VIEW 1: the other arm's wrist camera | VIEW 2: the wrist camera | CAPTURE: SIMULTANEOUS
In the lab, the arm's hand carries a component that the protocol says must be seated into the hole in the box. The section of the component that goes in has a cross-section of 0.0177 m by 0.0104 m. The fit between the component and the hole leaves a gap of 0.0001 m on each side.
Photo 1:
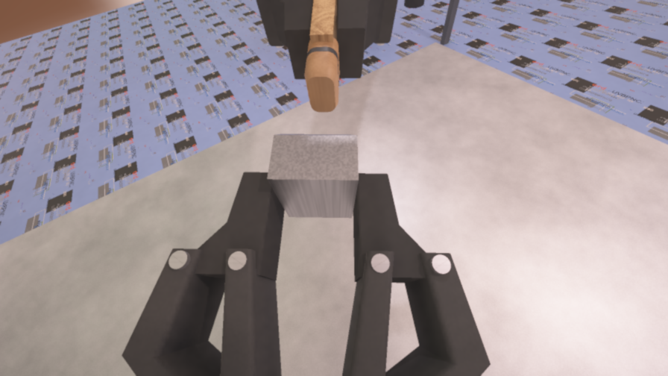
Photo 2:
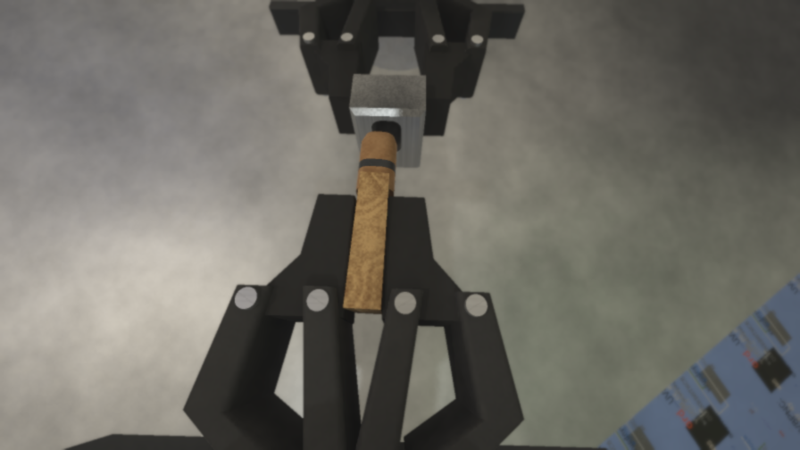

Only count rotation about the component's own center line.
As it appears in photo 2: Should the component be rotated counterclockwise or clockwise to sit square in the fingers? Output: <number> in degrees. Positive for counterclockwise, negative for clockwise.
1

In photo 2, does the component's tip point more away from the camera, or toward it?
Away
